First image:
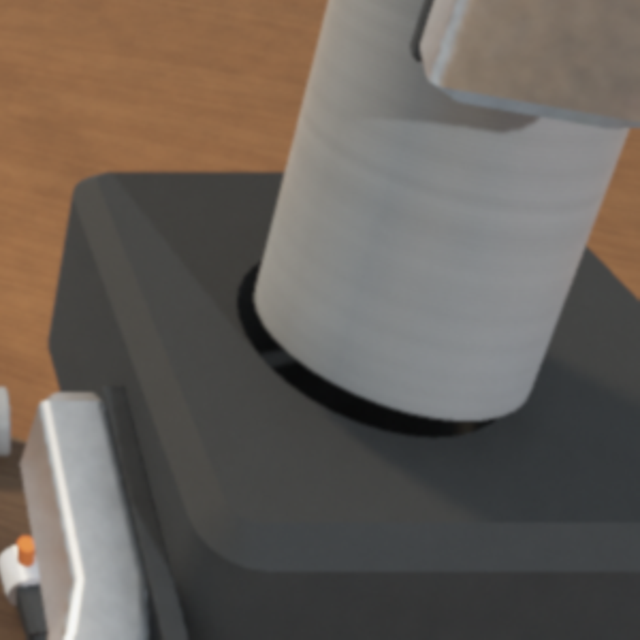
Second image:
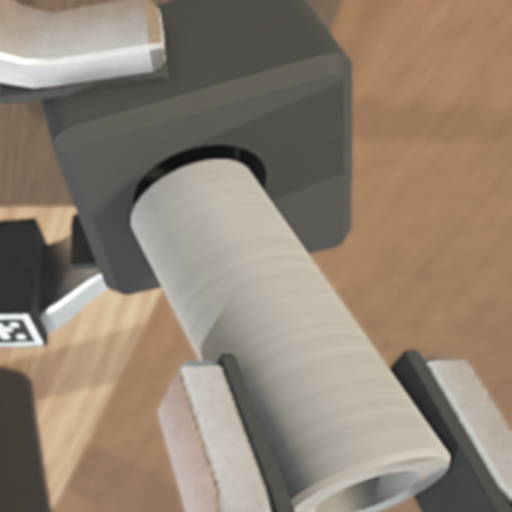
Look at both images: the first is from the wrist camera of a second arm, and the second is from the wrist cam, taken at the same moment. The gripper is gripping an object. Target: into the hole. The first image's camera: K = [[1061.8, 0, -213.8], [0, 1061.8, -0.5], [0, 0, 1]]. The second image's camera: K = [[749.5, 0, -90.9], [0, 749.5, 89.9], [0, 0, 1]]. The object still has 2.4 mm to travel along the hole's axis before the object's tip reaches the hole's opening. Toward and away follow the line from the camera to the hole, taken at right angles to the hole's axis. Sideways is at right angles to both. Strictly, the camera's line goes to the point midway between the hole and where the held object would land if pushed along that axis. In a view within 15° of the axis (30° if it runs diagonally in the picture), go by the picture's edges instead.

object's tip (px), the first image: (386, 331)
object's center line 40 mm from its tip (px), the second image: (323, 422)
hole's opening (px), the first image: (368, 333)
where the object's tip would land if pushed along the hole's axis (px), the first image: (379, 350)
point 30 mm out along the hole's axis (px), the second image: (262, 342)
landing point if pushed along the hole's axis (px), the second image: (187, 193)
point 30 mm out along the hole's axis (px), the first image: (465, 68)
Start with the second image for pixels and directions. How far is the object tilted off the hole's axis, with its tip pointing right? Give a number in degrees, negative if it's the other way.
-8
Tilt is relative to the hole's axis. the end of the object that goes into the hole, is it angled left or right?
left
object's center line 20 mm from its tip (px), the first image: (445, 139)
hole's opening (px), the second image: (199, 190)
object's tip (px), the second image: (191, 203)
